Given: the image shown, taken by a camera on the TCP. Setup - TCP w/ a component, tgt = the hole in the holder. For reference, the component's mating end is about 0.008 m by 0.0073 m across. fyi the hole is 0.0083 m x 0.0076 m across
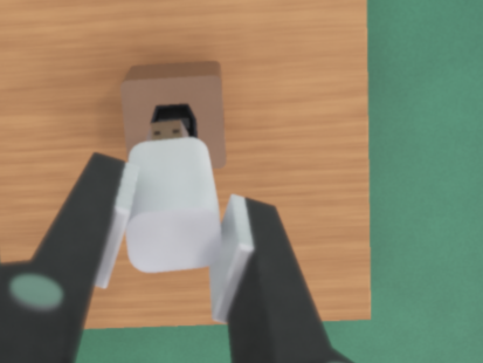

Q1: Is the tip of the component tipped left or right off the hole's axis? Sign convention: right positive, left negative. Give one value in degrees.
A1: -6
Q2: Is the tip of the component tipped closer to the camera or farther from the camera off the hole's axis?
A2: closer
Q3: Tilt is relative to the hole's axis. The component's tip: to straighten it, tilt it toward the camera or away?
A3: Away, by 3°.
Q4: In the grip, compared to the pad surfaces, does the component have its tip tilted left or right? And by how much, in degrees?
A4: 4° left
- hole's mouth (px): [173, 125]
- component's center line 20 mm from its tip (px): [170, 184]
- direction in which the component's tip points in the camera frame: [-0.03, -0.31, 0.95]
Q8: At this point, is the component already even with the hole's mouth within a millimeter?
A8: no
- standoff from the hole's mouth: 11 mm
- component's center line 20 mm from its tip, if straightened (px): [159, 176]
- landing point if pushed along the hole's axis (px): [171, 122]
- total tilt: 7°
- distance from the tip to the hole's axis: 1 mm
